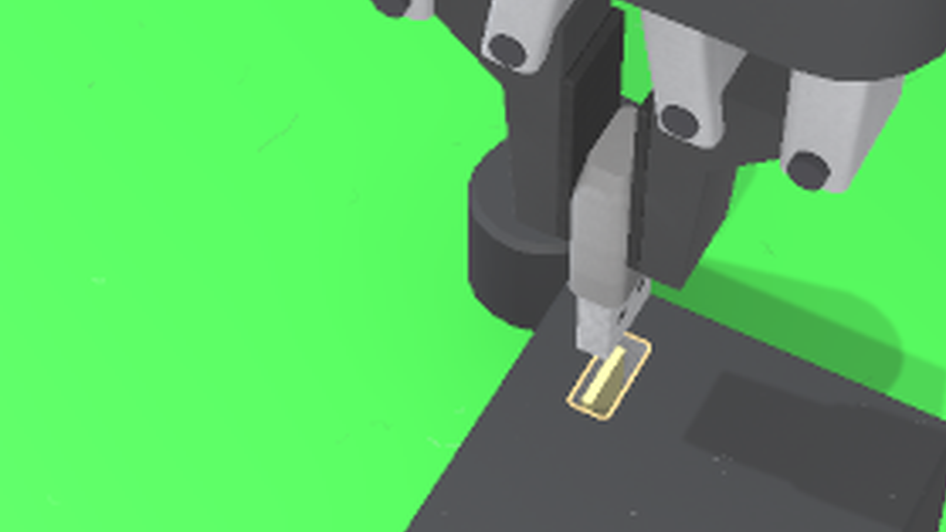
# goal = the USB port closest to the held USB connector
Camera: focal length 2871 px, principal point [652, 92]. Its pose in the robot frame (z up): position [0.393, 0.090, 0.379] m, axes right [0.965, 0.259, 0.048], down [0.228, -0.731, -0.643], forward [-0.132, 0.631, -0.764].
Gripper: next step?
It's lined up and straight, so push it straight in.
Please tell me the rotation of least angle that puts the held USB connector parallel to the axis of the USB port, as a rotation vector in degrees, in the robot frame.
[0, 0, 0]
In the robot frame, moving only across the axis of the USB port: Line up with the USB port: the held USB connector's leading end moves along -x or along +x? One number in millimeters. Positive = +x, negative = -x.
0.0
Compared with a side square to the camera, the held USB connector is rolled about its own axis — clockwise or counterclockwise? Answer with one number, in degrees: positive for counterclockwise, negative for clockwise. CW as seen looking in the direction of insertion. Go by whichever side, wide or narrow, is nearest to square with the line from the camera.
-24
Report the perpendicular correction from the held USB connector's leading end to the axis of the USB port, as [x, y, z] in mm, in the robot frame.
[0.0, 0.0, 0.0]
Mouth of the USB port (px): [609, 373]
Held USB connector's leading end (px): [613, 320]
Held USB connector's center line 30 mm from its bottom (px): [622, 171]
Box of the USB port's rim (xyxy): [569, 330, 649, 418]
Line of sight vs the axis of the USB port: 35°
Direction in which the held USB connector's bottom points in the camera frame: [-0.05, 0.64, 0.77]
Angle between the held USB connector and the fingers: 0°
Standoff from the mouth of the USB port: 11.8 mm
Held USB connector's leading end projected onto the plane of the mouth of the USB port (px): [609, 373]
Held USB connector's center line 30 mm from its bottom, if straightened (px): [622, 171]
